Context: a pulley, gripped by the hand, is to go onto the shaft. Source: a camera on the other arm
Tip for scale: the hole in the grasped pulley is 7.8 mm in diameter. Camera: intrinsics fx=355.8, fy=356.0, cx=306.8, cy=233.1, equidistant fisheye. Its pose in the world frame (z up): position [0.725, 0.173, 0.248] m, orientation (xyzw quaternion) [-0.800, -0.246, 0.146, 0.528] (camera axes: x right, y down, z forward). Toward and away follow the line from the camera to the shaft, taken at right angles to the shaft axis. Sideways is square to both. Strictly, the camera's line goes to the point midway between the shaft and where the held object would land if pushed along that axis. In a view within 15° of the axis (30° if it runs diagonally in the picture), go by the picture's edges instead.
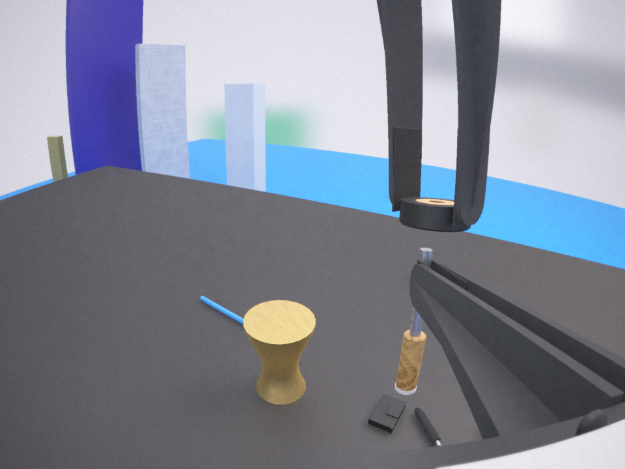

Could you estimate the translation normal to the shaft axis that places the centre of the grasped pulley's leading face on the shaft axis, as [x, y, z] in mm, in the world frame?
[-2.1, -3.7, 0.3]

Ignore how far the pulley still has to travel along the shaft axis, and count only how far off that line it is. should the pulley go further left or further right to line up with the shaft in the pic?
further left

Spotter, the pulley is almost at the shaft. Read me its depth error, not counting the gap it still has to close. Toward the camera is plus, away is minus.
-3.1 mm

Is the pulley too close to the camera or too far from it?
Too far

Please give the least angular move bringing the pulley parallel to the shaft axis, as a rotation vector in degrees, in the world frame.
[2, 1, 0]

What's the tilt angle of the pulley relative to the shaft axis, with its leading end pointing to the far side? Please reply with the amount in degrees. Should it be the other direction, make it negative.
-1.9

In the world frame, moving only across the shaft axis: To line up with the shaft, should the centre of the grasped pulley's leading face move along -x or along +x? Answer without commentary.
-x

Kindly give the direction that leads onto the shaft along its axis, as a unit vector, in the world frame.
[0.10, -0.13, -0.99]

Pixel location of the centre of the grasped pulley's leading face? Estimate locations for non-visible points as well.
[435, 224]

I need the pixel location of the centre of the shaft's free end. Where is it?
[426, 249]

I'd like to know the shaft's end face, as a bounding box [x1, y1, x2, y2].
[420, 247, 432, 251]

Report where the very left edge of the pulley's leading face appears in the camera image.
[399, 221]

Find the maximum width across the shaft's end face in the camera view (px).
12 px

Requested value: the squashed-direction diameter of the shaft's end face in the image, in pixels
3 px

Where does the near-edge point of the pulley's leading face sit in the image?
[434, 231]

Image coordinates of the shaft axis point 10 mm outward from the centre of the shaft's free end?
[428, 228]

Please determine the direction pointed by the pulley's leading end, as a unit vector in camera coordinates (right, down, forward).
[-0.01, 0.98, 0.22]

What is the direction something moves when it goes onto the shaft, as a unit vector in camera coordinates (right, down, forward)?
[-0.01, 0.97, 0.25]

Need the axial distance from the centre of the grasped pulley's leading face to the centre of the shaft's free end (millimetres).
11.1 mm

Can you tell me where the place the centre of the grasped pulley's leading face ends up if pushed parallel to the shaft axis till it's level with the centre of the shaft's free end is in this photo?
[432, 248]

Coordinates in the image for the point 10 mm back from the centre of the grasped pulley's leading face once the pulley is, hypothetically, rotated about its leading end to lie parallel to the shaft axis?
[436, 202]
